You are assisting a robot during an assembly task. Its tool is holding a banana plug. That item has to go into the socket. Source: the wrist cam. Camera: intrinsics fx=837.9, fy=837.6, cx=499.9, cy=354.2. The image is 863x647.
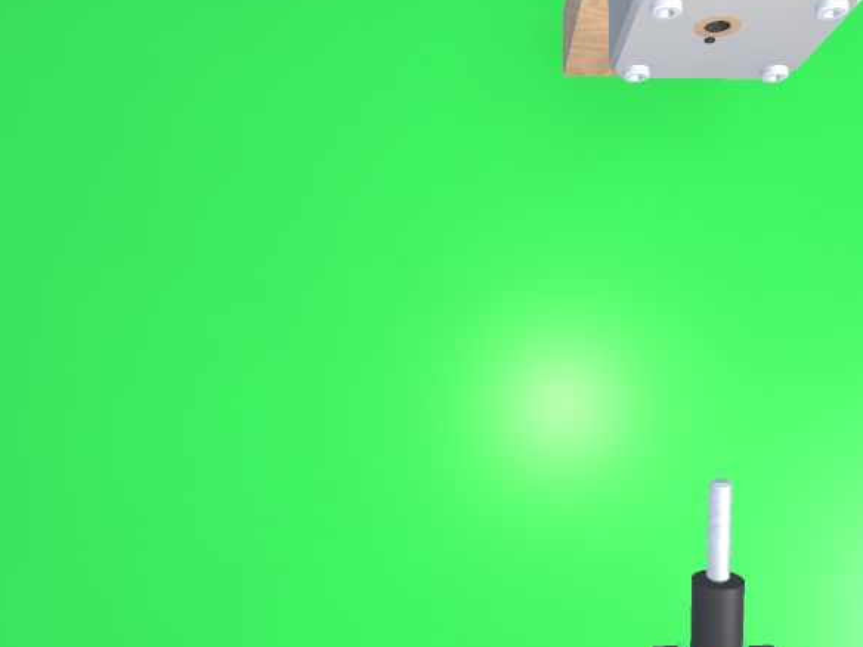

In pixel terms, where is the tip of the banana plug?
(720, 480)
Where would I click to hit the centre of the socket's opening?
(717, 26)
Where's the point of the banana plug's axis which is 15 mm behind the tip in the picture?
(718, 563)
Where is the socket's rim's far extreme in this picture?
(717, 32)
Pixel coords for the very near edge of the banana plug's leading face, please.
(720, 482)
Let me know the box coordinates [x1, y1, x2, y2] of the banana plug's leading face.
[712, 478, 728, 483]
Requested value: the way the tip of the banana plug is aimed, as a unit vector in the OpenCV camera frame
[-0.01, -0.99, -0.13]
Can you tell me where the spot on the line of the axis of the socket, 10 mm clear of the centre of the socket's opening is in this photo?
(718, 81)
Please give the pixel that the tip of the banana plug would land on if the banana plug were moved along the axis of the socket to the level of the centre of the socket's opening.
(710, 29)
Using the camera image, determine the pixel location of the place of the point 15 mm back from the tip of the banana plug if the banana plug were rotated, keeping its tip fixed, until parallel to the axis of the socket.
(722, 567)
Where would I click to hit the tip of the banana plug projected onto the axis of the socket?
(728, 481)
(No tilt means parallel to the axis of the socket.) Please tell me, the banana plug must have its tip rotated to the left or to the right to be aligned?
To the left.
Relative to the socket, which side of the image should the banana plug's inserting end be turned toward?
Left
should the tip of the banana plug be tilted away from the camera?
yes
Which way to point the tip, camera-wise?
Away from the camera.
